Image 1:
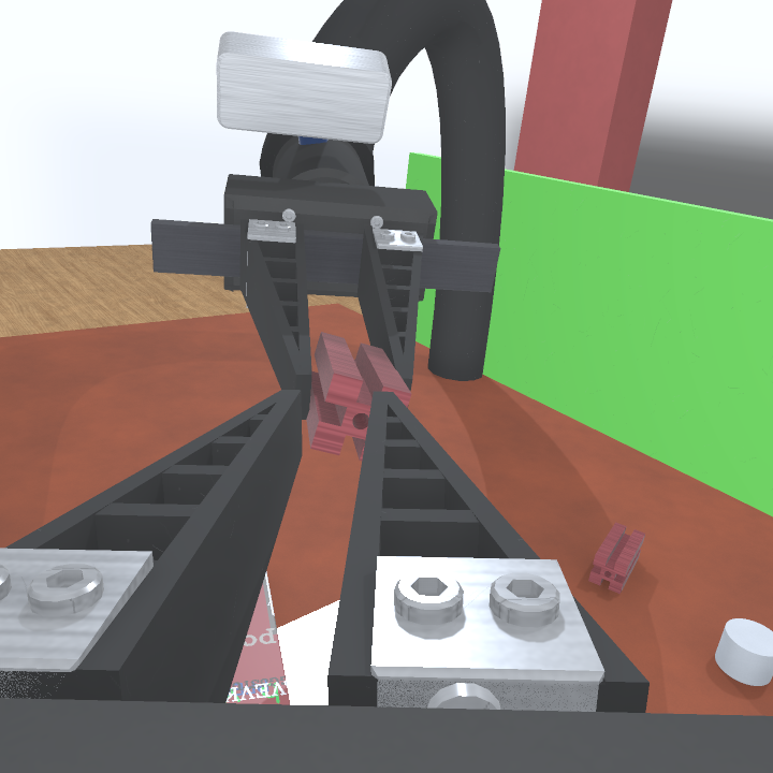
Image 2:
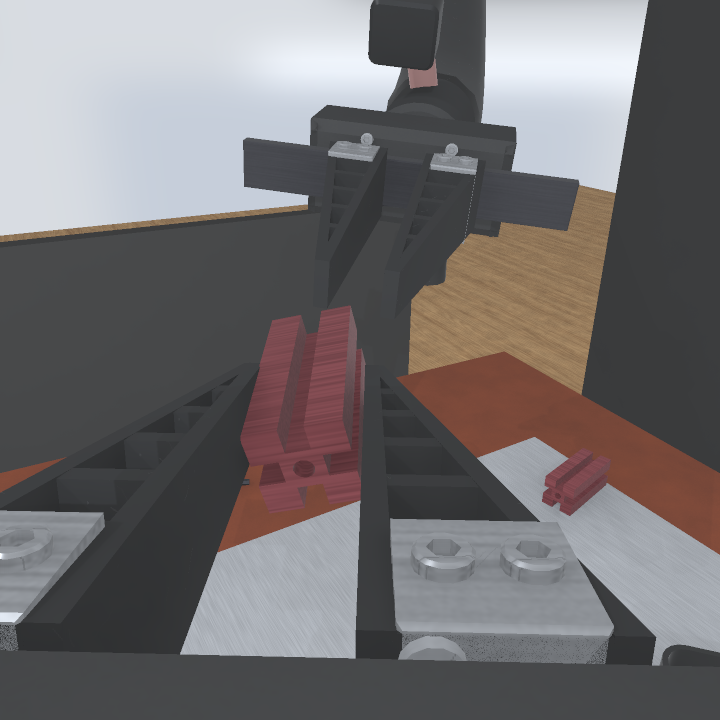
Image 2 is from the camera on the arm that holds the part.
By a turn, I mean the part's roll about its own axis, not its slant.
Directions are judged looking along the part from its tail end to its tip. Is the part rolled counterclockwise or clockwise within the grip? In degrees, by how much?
Counterclockwise, 13°
